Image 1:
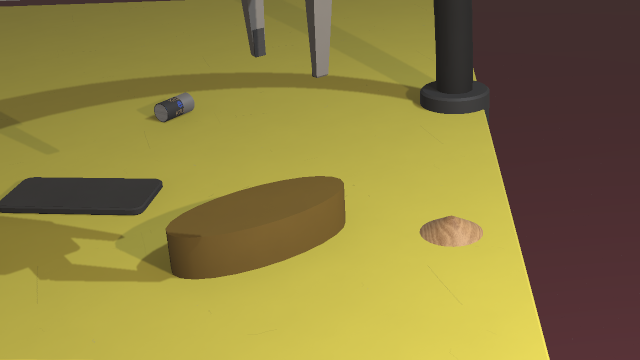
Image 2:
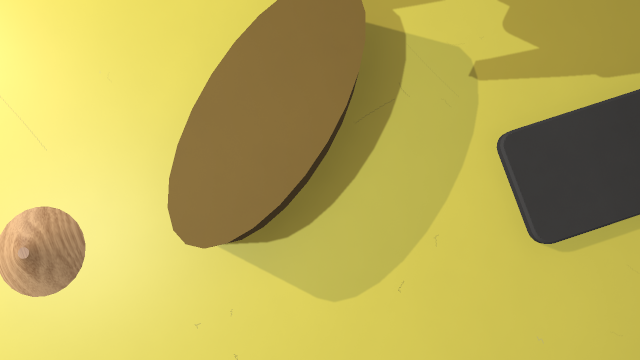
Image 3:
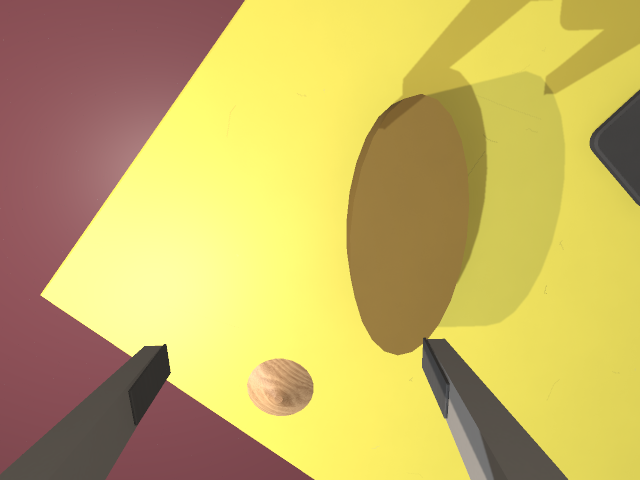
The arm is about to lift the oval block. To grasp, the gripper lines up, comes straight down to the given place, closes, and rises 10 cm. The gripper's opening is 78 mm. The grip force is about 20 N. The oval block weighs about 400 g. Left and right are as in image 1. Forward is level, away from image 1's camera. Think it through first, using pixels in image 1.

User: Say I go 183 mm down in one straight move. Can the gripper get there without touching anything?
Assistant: Path of the gripper's tip: (288, 65) to (302, 270)
Height above the table: 184 mm to 1 mm
After 144 mm, a finger hits the oval block at (268, 216).
Answer: No
